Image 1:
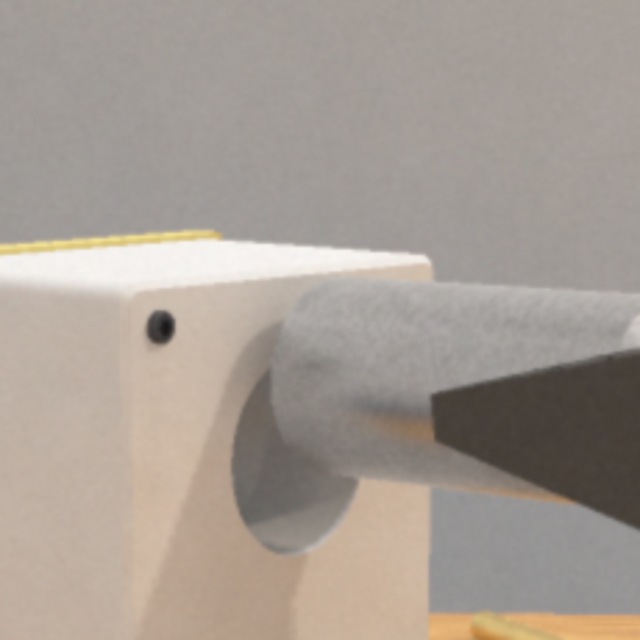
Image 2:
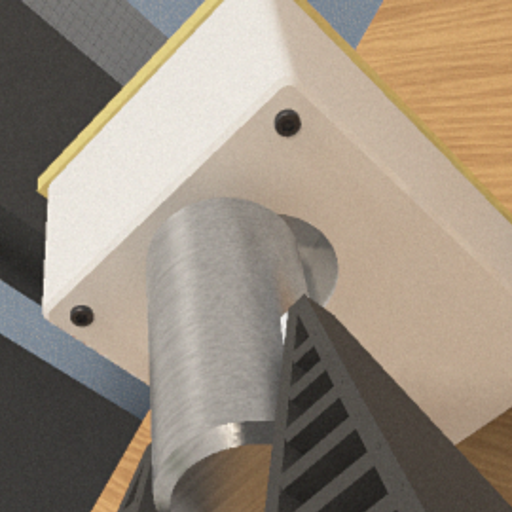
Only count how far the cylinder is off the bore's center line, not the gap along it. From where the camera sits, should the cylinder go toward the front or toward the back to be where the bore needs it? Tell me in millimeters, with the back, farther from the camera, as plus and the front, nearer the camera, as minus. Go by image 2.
+8.6 mm

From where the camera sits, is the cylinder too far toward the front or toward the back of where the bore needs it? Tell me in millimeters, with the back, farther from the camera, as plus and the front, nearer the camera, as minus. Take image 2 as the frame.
-8.6 mm

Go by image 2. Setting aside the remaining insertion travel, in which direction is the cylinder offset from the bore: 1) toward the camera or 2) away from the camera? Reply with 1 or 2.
1

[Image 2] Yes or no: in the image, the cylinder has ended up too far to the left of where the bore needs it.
Yes
